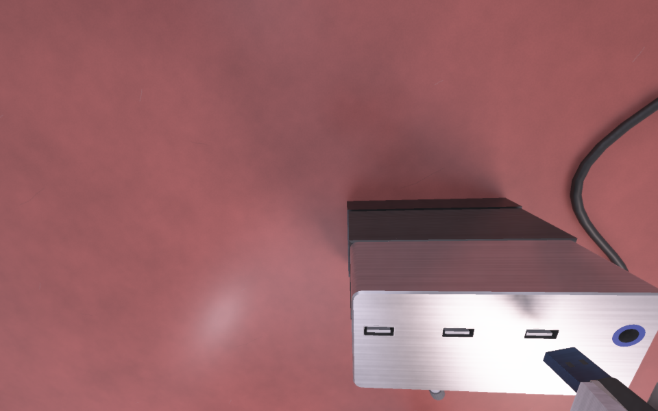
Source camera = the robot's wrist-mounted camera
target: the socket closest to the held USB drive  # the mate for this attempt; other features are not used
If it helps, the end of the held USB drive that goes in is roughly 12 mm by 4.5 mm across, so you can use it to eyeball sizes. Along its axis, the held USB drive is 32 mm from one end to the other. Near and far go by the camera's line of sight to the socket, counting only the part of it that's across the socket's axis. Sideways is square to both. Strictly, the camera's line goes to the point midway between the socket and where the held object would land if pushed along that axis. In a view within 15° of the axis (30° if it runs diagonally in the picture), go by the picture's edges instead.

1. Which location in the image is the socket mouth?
(541, 334)

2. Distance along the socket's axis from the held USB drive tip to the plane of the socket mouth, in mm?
8.5 mm

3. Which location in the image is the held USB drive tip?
(558, 353)

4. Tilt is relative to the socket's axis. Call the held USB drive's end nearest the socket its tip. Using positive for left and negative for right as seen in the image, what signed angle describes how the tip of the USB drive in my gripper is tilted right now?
9°

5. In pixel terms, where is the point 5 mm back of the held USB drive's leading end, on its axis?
(572, 366)

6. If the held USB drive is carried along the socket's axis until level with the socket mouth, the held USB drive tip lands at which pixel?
(541, 334)

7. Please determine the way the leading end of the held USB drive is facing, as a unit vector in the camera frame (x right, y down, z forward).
[-0.15, -0.33, 0.93]
